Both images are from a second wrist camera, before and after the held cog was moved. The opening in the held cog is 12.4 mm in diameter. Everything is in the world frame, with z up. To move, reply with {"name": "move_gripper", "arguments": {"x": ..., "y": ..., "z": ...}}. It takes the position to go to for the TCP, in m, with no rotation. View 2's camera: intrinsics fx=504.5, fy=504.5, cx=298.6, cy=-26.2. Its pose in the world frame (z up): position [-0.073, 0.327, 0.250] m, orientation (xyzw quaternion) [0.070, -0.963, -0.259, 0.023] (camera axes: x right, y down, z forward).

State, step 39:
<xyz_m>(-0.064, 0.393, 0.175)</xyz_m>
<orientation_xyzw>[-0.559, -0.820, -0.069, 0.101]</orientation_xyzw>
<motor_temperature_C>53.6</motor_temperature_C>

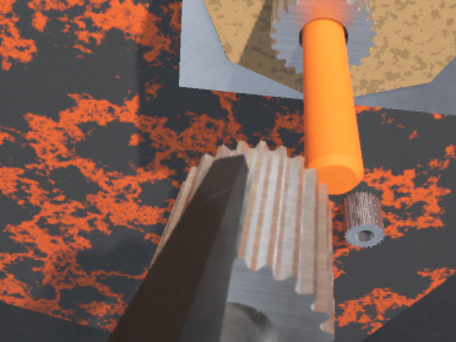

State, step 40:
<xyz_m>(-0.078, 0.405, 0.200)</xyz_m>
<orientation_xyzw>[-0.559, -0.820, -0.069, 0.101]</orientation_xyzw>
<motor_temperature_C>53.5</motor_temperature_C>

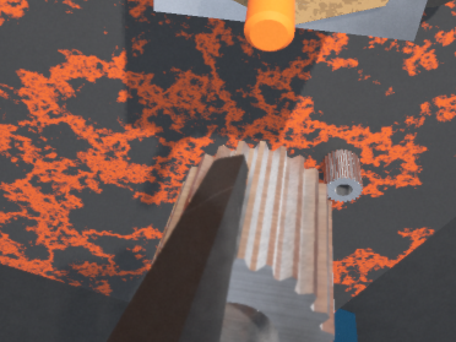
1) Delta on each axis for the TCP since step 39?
(-0.014, 0.012, 0.025)
